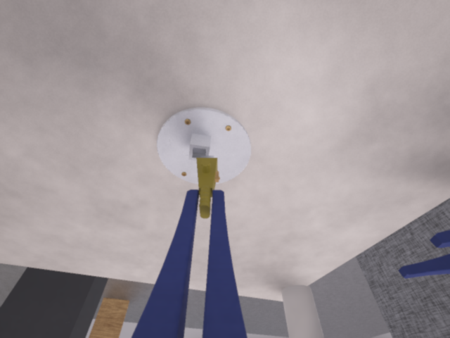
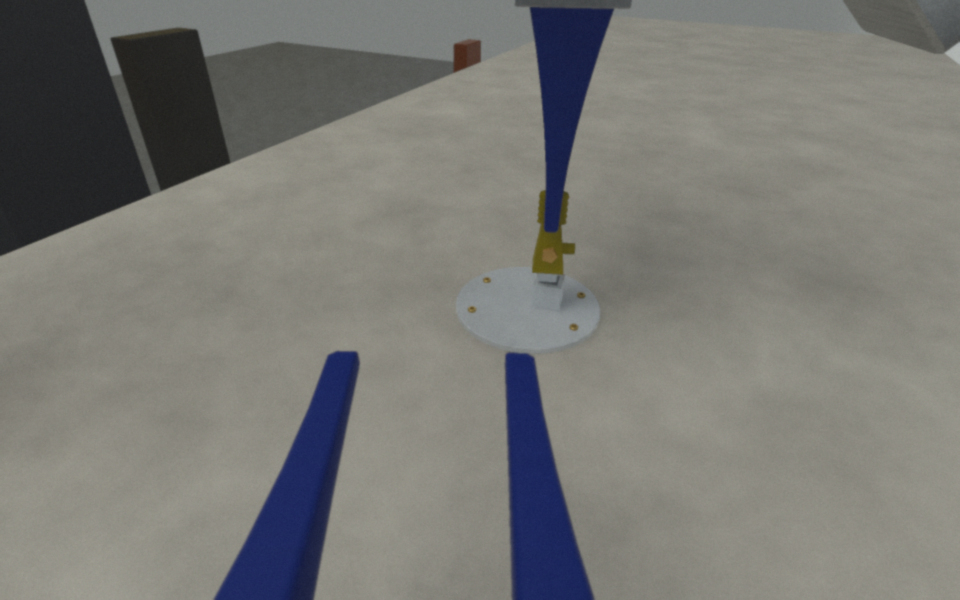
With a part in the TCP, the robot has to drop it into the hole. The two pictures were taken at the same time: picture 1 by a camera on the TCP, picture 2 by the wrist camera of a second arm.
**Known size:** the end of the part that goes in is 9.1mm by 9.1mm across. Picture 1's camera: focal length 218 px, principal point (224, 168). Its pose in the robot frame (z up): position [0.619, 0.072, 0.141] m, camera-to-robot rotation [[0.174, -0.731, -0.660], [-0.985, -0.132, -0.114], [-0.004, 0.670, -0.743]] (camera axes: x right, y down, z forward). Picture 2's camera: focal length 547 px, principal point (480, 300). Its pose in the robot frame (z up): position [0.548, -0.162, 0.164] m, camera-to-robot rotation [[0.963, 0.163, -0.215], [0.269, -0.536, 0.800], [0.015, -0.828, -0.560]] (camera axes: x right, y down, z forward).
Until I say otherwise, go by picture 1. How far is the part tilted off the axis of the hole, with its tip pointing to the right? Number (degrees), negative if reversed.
-1
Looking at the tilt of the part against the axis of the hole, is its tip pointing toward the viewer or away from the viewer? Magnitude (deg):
0°
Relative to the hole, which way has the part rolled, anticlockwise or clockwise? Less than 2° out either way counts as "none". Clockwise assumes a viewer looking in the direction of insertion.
Anticlockwise
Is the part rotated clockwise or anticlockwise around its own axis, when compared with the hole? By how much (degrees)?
9° anticlockwise
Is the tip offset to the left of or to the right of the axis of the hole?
Right
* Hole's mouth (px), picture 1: (199, 153)
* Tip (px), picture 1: (207, 160)
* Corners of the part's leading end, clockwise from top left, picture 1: (201, 155), (213, 155), (214, 164), (202, 165)
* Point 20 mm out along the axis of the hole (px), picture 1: (196, 172)
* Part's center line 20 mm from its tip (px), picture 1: (206, 180)
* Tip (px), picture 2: (546, 276)
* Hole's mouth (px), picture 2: (549, 279)
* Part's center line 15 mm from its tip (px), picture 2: (549, 250)
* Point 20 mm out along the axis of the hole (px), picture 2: (553, 244)
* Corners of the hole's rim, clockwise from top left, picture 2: (541, 273), (560, 276), (557, 285), (538, 282)
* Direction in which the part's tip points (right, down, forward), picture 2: [0.00, 0.81, 0.58]
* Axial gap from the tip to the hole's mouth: 5 mm
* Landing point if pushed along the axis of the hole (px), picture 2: (545, 286)
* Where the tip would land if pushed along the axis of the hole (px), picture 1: (208, 155)
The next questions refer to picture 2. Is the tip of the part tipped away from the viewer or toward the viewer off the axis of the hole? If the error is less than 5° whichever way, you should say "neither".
neither
